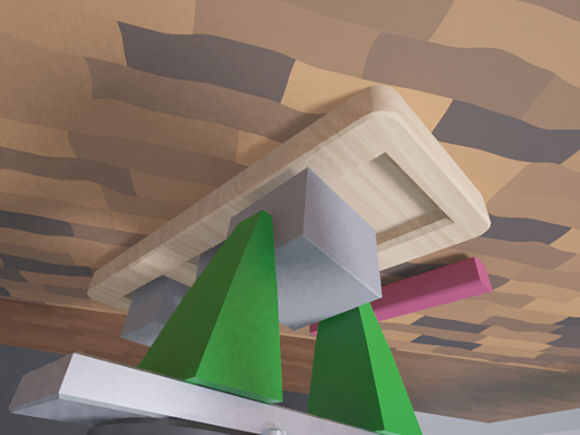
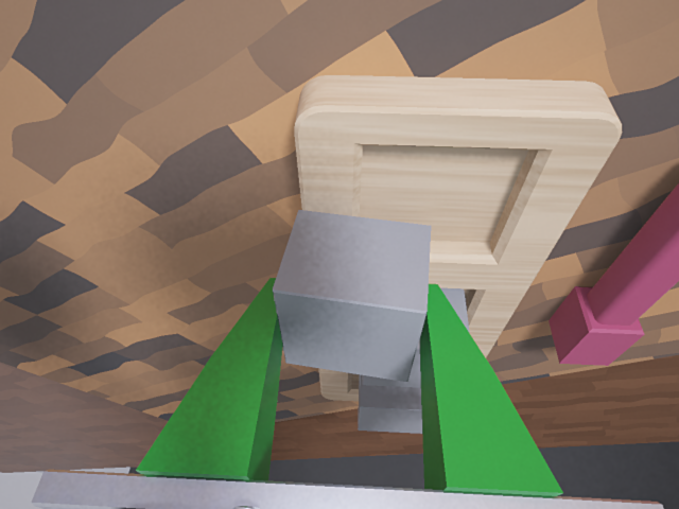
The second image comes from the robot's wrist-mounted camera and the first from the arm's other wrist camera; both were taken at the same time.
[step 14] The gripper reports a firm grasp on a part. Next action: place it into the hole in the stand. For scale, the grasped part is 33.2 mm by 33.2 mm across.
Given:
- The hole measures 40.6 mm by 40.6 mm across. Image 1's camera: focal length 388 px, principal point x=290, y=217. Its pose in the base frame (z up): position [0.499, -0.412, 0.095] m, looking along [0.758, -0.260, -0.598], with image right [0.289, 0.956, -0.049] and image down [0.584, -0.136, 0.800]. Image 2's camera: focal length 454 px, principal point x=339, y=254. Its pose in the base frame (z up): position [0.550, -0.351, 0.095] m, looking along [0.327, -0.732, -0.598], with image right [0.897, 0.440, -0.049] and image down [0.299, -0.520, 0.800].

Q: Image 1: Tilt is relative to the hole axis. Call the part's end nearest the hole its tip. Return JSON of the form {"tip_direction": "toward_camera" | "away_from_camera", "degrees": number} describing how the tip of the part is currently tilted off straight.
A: {"tip_direction": "away_from_camera", "degrees": 7.8}
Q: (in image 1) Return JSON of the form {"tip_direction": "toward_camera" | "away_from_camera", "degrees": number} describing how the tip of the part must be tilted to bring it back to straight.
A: {"tip_direction": "toward_camera", "degrees": 7.8}
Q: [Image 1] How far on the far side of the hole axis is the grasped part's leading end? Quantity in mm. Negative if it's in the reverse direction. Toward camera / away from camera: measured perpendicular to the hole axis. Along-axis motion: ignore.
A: -8
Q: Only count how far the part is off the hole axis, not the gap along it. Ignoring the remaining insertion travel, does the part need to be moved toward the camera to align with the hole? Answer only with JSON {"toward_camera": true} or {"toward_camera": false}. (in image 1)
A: {"toward_camera": false}
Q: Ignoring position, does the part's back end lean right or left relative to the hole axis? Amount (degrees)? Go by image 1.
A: left, 0.8°
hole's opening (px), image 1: x=364, y=217
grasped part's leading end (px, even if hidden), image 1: x=302, y=223
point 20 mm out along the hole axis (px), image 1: x=368, y=268
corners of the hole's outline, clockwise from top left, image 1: x=282, y=213, x=383, y=158, x=447, y=222, x=351, y=259
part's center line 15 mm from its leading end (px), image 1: x=300, y=259
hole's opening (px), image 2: x=436, y=212
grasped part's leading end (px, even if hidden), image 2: x=361, y=259
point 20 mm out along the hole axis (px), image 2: x=442, y=275
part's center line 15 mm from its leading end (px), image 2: x=353, y=303
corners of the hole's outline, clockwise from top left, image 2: x=362, y=150, x=540, y=156, x=493, y=260, x=357, y=255
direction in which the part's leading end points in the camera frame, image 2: [0.17, -0.75, 0.64]
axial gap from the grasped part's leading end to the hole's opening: 8 mm
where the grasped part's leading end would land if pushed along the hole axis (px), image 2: x=362, y=237
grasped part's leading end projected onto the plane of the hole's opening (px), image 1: x=303, y=204
